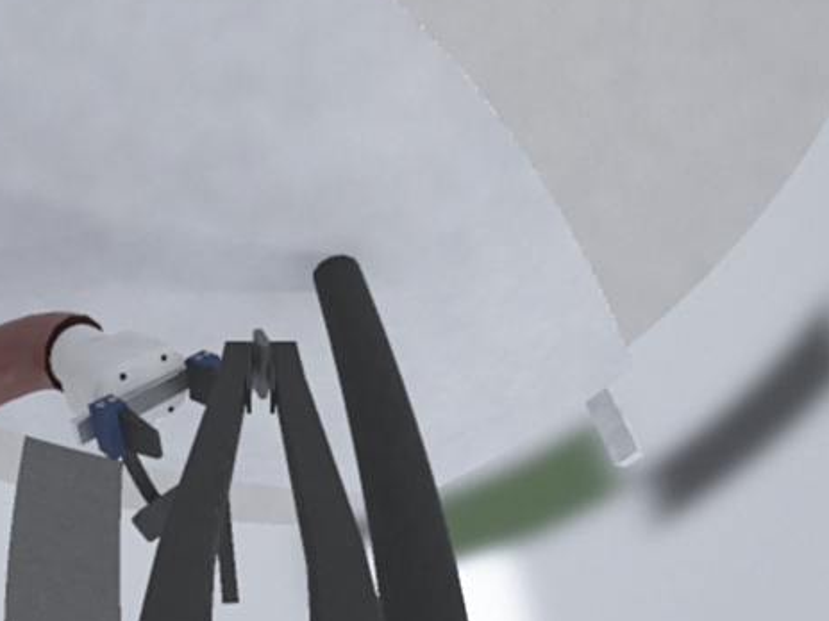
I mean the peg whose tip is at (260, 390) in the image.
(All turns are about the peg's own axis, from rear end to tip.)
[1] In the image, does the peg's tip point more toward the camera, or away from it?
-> Away
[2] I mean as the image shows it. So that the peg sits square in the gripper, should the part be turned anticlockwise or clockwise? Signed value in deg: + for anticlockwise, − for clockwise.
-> -23
